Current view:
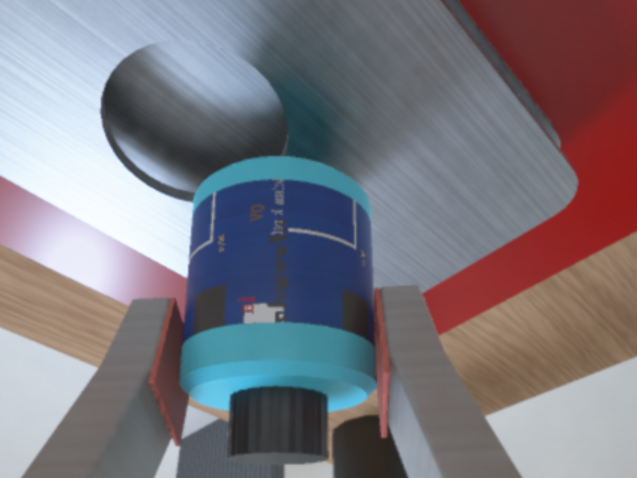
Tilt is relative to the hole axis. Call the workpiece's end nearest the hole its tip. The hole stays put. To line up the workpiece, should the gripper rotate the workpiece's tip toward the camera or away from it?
Rotate the tip 17° away from the camera.
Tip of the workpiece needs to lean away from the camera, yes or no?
Yes
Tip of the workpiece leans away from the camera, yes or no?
No
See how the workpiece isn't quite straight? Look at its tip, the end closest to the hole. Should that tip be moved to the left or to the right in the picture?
Right
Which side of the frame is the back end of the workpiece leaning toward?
Right
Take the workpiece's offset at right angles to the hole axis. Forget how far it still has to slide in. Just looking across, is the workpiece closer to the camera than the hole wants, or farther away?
farther away
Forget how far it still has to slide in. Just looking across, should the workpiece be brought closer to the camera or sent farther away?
closer
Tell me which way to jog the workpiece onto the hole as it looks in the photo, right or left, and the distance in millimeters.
Left, 20.2 millimeters
